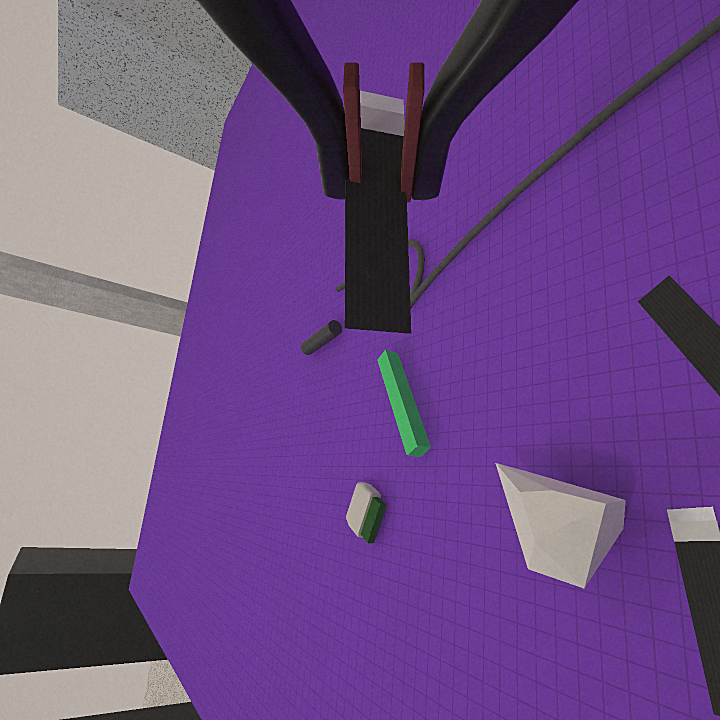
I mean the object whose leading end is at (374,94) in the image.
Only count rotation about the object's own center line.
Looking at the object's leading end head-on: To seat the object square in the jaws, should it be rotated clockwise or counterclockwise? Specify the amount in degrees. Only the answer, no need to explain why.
17 degrees clockwise
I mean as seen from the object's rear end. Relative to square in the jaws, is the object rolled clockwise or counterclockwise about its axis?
clockwise
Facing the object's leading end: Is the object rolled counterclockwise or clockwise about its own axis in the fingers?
counterclockwise
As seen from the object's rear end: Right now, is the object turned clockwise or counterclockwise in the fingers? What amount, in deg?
17 degrees clockwise
